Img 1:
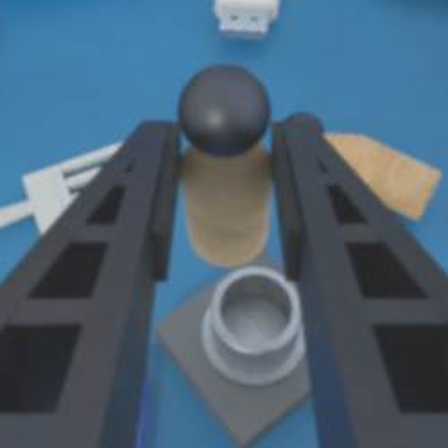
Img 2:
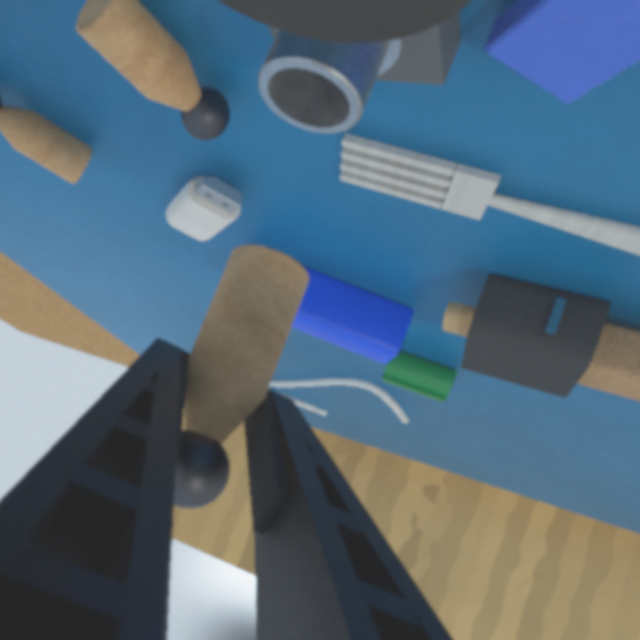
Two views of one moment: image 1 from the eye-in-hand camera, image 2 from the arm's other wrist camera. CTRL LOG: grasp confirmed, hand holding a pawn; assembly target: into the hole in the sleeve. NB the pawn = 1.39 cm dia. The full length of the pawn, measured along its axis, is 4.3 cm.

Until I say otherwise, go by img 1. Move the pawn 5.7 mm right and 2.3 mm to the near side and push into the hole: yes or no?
No. Tilt the pawn's rear end 3 degrees to the far side, pivoting on its leading end. Then make that move, and guide it straight in.
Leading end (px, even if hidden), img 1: (227, 230)
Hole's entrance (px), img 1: (256, 307)
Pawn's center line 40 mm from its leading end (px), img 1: (223, 97)
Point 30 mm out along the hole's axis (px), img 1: (260, 239)
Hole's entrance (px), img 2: (308, 99)
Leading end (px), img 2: (270, 265)
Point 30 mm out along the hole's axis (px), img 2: (242, 254)
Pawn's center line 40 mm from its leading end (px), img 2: (183, 488)
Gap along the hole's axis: 28.4 mm
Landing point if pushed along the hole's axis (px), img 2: (330, 121)
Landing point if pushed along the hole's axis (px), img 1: (228, 295)
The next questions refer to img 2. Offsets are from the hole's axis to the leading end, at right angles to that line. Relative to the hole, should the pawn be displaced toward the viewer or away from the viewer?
Toward the viewer
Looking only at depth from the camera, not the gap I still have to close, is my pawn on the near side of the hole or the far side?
It's on the far side.
